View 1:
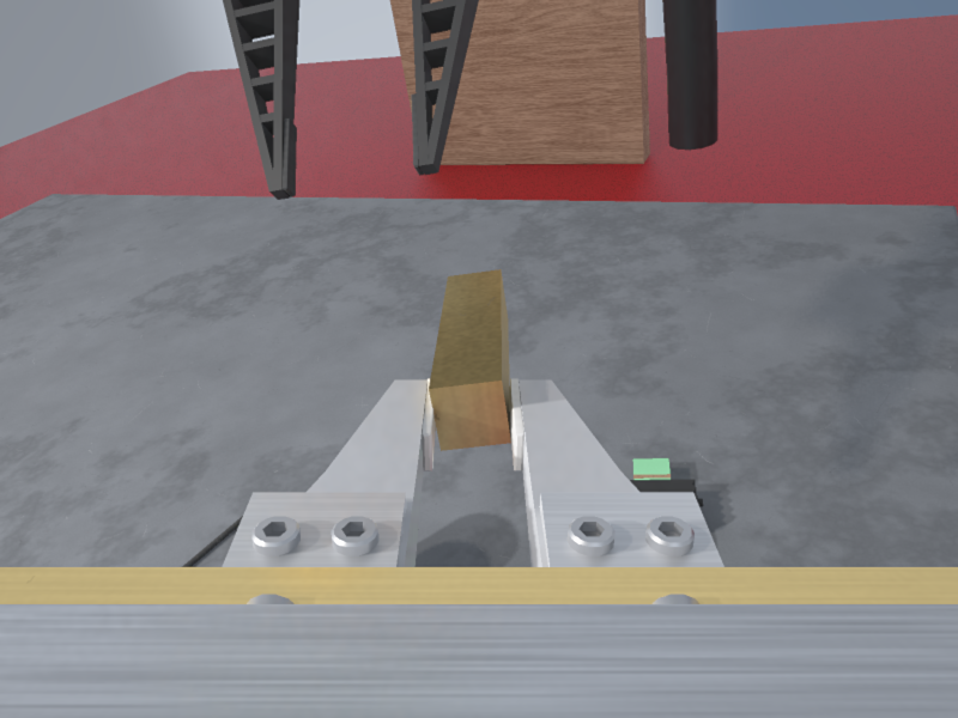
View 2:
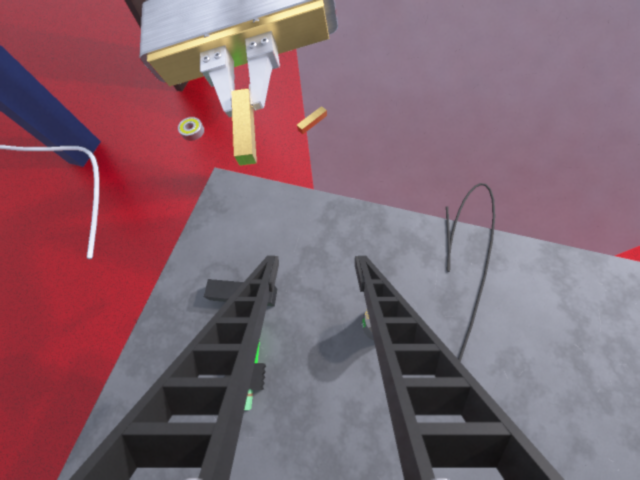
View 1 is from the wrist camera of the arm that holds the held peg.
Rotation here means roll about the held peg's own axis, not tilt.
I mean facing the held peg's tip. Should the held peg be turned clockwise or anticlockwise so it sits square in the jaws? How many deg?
9 degrees anticlockwise
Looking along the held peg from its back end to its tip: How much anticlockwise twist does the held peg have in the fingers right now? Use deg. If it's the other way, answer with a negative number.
9
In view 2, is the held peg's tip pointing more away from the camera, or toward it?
Toward
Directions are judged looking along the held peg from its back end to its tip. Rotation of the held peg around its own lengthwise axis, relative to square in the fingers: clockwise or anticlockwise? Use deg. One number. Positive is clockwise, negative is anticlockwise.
-9
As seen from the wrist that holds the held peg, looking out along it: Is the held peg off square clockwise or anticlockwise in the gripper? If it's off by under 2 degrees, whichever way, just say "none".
Anticlockwise
